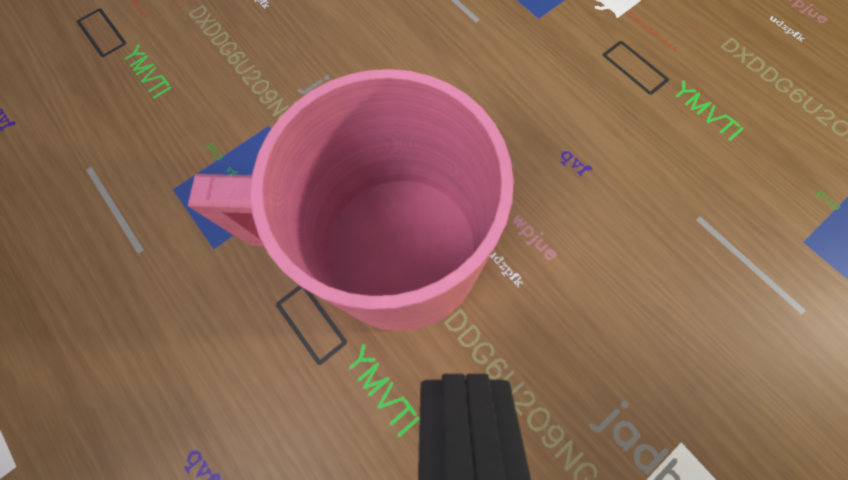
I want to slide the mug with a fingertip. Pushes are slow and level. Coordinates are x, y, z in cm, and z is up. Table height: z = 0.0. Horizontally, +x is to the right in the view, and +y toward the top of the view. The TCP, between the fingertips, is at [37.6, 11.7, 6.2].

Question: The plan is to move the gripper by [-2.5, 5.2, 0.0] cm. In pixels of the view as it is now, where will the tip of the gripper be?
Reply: [387, 229]

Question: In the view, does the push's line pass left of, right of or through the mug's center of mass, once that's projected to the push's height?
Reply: Through it

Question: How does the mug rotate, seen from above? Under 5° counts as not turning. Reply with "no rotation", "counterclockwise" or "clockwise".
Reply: no rotation

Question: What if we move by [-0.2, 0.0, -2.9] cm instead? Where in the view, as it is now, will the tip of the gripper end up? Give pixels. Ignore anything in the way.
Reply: [451, 386]

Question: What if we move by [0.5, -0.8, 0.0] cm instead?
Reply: [482, 421]
